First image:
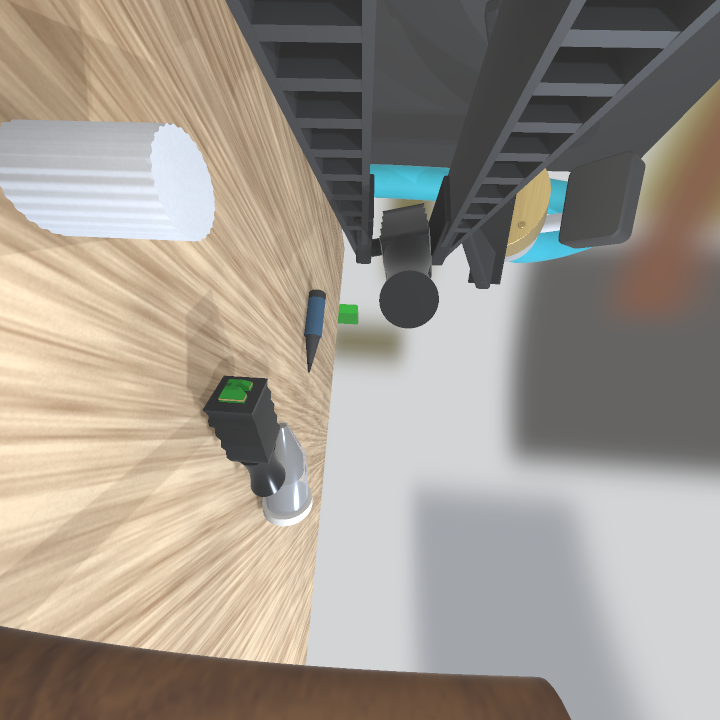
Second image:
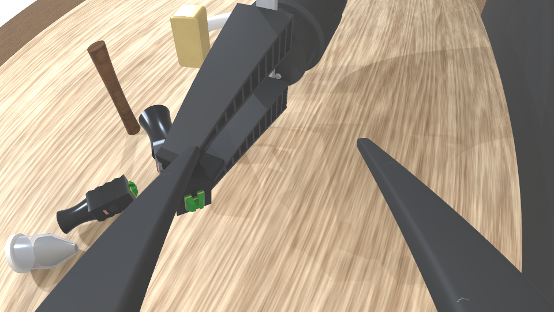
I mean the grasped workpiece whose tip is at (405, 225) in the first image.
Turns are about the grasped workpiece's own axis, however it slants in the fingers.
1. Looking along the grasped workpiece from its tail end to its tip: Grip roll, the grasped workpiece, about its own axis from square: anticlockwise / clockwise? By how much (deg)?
anticlockwise, 13°

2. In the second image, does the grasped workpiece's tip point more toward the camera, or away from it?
toward
